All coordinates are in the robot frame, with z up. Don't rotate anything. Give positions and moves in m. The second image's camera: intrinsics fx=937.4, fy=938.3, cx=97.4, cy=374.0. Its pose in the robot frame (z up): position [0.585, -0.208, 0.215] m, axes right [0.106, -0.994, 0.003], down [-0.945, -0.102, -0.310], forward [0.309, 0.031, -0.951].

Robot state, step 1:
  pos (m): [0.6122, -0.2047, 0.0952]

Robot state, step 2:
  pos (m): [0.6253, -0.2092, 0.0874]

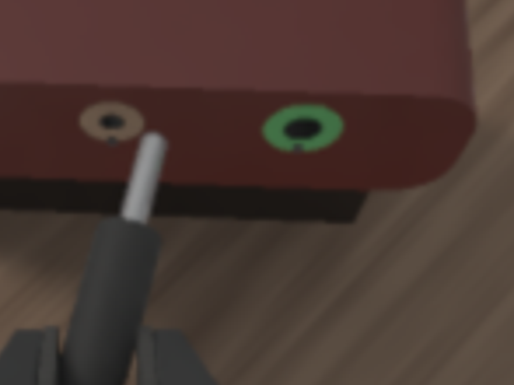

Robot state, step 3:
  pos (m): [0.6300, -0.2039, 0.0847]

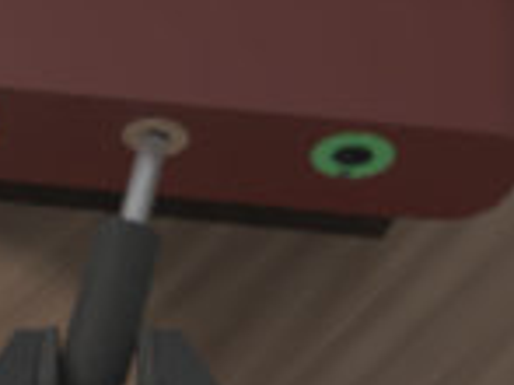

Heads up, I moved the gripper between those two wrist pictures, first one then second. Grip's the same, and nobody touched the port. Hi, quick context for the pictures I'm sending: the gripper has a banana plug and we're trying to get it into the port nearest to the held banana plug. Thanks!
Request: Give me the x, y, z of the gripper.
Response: [0.6300, -0.2039, 0.0847]
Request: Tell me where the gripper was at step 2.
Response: [0.6253, -0.2092, 0.0874]
